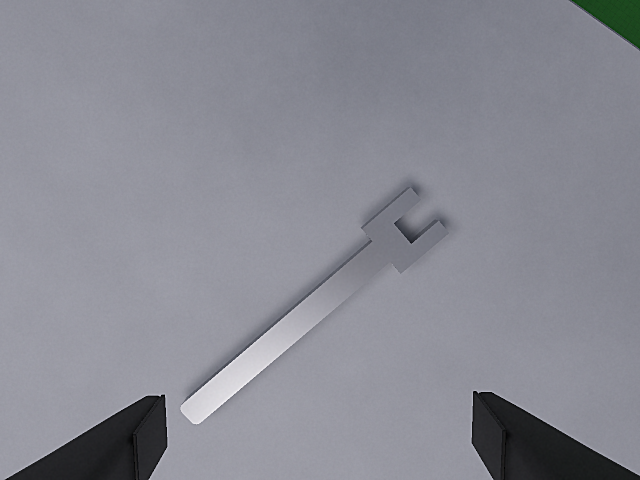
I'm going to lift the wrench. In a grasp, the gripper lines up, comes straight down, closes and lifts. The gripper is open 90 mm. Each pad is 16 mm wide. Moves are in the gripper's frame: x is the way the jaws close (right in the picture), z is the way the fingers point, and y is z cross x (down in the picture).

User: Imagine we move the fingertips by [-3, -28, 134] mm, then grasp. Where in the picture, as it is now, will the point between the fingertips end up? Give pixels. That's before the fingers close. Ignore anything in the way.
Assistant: [313, 255]

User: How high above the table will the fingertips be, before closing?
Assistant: 6 mm

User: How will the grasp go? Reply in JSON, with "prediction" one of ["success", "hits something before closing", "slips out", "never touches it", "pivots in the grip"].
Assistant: {"prediction": "hits something before closing"}
